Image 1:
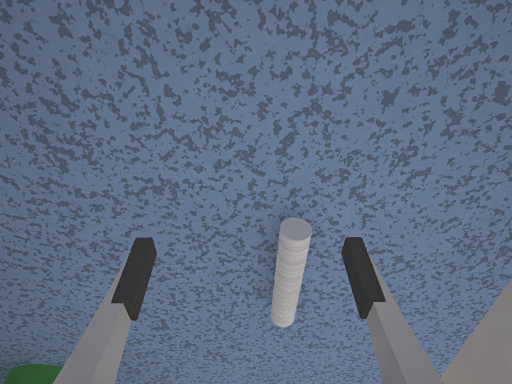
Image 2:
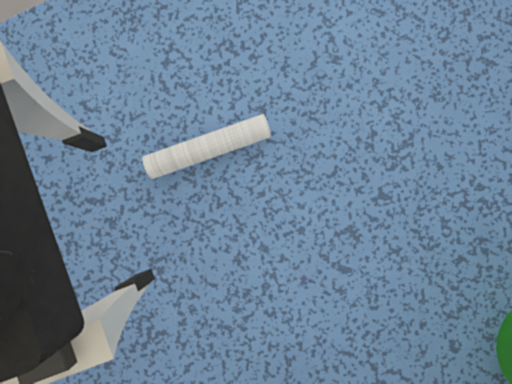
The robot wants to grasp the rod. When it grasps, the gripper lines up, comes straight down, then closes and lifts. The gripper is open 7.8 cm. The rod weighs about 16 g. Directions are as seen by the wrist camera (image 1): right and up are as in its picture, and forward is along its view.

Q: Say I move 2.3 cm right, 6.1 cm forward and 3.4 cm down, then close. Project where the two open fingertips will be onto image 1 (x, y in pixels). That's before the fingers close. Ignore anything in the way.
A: (225, 283) and (351, 282)

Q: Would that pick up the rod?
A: Yes.

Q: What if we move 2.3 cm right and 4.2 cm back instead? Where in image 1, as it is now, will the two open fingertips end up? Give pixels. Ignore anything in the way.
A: (188, 272) and (467, 271)

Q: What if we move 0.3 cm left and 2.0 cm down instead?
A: (148, 295) and (335, 294)

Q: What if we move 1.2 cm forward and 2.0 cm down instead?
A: (164, 285) and (335, 284)

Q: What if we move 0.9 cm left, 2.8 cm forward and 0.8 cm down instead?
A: (155, 252) and (309, 252)

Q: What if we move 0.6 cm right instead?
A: (169, 245) and (356, 245)

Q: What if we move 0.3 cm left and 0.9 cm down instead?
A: (147, 268) and (334, 267)
